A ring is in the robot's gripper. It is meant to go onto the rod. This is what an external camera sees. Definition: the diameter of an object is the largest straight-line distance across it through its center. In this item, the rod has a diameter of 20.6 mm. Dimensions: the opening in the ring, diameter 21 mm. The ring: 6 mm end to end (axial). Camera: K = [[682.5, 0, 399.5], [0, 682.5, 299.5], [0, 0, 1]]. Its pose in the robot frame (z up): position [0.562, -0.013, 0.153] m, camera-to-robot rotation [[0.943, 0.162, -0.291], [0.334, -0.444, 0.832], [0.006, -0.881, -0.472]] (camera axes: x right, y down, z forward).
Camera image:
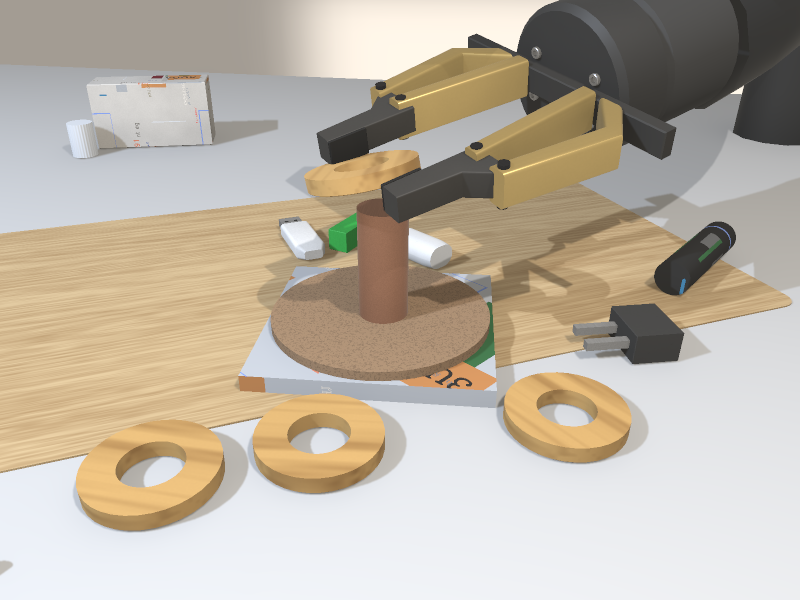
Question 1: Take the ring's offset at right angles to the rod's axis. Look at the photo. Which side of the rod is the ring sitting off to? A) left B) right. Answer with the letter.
A
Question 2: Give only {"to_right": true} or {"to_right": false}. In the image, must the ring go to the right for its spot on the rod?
{"to_right": true}
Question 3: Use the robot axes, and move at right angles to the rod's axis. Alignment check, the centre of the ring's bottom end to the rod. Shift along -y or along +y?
+y
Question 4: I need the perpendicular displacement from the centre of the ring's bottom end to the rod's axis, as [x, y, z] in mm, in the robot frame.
[4.9, 6.3, 0.0]
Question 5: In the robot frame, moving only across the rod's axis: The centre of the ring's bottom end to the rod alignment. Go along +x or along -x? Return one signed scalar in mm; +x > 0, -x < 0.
4.9
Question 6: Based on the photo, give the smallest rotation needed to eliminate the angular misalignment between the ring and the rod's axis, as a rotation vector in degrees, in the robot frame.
[2, 12, 0]
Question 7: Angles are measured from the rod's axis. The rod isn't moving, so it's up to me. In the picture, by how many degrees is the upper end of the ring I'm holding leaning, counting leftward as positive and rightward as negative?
11°
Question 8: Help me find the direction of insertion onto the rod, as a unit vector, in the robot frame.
[0.00, 0.00, -1.00]
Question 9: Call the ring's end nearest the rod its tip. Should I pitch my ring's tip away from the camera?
Yes.
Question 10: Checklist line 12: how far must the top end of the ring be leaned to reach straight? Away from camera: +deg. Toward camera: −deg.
-7°
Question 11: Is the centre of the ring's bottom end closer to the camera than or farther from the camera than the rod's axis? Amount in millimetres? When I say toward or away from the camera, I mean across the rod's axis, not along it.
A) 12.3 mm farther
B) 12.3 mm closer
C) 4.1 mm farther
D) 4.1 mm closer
D
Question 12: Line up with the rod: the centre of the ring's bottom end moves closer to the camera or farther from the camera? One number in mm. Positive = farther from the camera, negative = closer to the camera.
4.1
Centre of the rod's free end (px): [382, 207]
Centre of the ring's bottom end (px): [364, 180]
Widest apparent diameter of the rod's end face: 53 px
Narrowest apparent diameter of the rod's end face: 19 px
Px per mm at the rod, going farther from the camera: 0.9
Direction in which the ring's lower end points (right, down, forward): [0.18, 0.91, 0.36]
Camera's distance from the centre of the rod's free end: 26.9 cm
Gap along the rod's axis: 12.3 mm
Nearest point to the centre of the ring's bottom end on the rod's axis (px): [382, 176]
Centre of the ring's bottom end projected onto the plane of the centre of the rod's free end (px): [365, 211]
